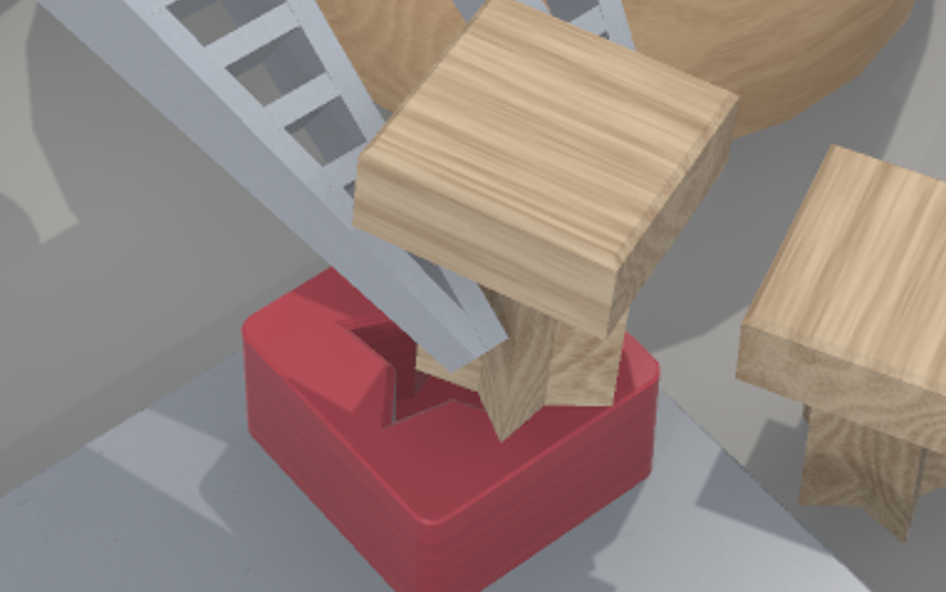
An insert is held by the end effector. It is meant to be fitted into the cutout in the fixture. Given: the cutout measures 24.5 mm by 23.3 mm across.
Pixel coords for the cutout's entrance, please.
[450, 347]
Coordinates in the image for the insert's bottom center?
[518, 363]
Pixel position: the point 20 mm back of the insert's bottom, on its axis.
[534, 250]
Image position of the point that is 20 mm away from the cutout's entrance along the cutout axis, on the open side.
[451, 242]
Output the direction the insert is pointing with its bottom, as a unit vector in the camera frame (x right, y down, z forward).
[-0.10, 0.75, 0.65]
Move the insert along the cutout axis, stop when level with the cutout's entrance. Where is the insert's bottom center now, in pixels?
[518, 376]
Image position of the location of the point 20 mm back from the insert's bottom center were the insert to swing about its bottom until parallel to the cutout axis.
[522, 258]
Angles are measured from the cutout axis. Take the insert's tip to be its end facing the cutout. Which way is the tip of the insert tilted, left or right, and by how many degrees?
Left, 4 degrees
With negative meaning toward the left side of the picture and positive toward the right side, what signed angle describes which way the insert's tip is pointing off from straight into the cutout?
-4°
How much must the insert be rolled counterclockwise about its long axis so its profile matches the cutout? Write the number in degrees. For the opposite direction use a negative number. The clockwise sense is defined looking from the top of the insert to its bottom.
-23
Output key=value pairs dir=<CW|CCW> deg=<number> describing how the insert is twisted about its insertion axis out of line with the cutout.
dir=CCW deg=23
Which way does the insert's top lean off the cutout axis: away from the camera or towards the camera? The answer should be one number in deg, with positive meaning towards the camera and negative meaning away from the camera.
-4
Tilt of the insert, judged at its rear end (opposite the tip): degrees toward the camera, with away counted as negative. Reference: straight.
-4°
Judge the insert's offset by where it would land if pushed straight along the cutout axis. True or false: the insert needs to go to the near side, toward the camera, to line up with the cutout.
False
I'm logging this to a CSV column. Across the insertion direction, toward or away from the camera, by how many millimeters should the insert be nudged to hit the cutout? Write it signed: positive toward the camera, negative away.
-4.2
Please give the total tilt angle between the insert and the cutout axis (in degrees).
5
